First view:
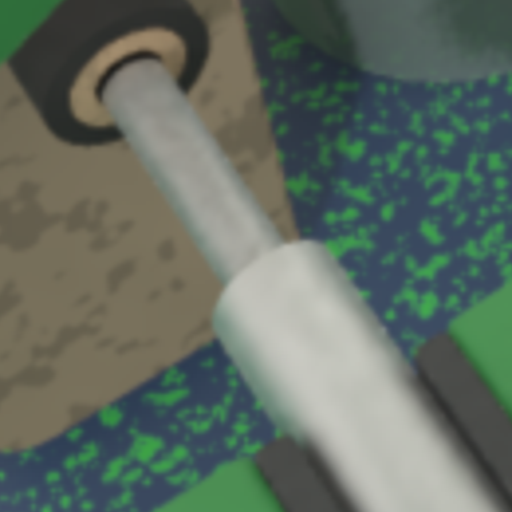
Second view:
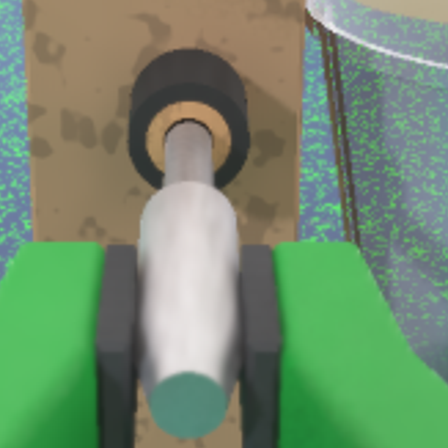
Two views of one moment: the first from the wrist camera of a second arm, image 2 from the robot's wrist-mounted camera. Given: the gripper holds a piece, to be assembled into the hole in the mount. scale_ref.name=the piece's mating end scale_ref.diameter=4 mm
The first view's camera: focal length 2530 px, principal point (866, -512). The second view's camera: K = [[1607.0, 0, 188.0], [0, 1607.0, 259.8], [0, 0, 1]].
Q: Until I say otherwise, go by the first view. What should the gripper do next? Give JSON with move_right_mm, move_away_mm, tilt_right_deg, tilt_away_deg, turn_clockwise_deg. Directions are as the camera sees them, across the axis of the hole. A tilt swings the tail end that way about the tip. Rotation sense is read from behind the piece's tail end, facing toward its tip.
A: {"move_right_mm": 0.0, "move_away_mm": 0.0, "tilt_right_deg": 0, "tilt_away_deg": 0, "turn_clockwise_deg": 0}

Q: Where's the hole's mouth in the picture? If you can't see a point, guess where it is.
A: (128, 77)

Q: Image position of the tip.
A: (129, 79)

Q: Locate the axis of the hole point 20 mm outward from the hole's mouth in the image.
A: (289, 315)

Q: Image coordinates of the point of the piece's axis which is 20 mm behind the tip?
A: (290, 317)

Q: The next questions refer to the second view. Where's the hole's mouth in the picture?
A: (188, 141)

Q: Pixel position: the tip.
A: (188, 141)

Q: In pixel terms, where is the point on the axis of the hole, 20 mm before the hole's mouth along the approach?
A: (188, 236)

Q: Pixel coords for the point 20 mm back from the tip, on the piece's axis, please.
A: (188, 236)

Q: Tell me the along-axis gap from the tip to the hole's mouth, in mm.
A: 0 mm

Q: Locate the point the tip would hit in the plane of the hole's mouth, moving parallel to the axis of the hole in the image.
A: (188, 141)

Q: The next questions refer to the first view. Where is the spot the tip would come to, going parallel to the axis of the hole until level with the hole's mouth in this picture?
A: (128, 77)

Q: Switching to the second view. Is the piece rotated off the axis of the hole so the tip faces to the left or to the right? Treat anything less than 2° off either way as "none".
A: none
